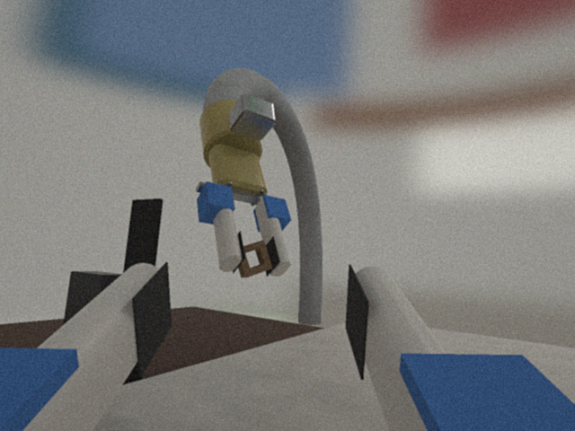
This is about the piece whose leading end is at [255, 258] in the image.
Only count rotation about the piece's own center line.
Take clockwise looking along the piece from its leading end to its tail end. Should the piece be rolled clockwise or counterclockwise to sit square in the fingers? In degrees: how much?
clockwise, 23.4°
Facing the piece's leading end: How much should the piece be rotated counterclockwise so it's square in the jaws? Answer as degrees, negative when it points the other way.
-23.4
